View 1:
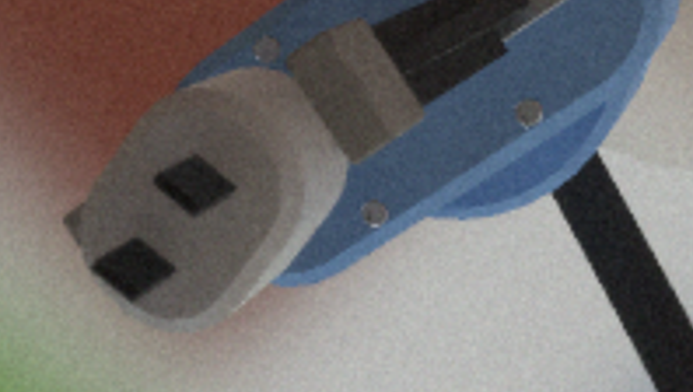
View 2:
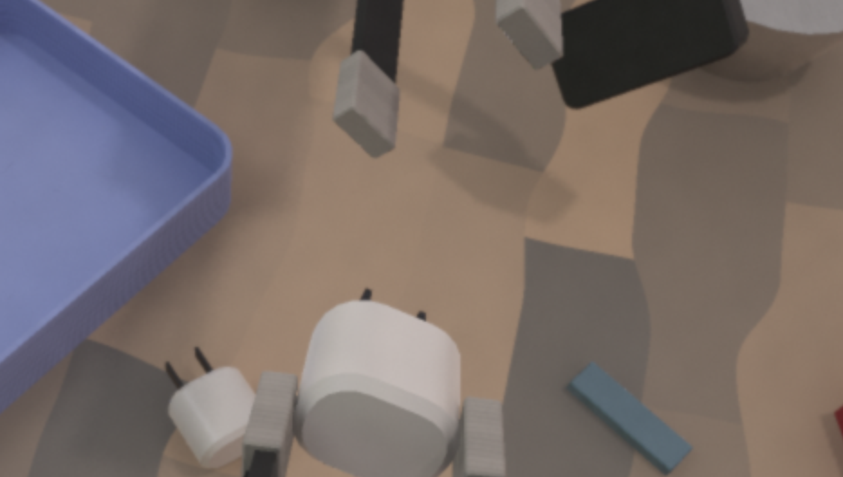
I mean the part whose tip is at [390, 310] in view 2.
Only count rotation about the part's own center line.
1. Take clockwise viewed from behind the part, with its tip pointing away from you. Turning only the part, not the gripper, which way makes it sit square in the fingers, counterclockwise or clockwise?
counterclockwise
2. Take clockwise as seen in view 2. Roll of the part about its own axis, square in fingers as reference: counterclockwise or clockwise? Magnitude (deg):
clockwise, 18.1°
